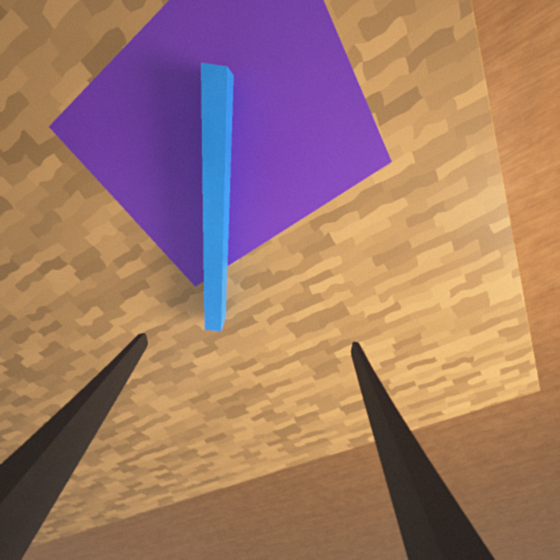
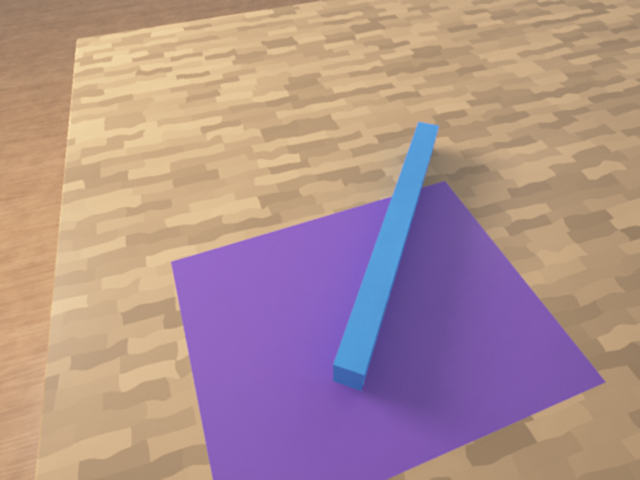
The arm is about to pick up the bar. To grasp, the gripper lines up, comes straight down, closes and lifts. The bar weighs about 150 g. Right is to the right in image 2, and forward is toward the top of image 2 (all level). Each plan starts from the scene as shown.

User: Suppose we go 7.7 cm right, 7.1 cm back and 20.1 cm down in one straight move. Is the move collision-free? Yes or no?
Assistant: No

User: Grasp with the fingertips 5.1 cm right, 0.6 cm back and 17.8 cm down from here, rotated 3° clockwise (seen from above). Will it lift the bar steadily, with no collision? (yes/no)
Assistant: no

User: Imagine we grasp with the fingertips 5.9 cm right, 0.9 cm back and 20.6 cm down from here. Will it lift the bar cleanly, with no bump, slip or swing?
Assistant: Yes

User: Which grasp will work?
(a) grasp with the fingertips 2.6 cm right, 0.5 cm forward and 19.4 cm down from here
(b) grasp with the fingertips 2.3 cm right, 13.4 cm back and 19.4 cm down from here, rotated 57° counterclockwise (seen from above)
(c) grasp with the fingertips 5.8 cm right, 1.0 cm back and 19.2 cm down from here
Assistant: (c)

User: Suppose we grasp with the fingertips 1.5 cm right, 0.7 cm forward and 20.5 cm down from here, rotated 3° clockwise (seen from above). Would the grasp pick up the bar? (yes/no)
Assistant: no

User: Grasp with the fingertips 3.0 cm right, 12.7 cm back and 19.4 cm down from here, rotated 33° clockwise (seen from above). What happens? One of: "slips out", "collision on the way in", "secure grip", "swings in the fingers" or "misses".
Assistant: swings in the fingers
